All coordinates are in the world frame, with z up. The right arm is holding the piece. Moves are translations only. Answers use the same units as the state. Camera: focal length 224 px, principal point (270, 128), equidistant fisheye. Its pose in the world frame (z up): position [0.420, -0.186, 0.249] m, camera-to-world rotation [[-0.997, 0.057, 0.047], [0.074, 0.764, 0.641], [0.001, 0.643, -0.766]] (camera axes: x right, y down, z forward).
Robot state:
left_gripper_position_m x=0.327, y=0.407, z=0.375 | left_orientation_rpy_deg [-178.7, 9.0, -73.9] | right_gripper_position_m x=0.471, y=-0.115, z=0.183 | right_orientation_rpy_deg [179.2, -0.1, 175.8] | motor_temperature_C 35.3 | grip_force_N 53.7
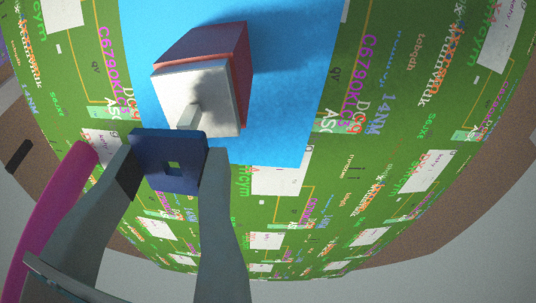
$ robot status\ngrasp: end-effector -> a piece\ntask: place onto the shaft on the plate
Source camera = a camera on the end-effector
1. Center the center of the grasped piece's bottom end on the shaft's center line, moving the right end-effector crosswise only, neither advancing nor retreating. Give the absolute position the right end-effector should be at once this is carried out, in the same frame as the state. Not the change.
x=0.472, y=-0.115, z=0.183

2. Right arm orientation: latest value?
[179.2, -0.1, 175.8]

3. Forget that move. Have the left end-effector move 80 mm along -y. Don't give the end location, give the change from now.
x=0.000, y=-0.080, z=0.000
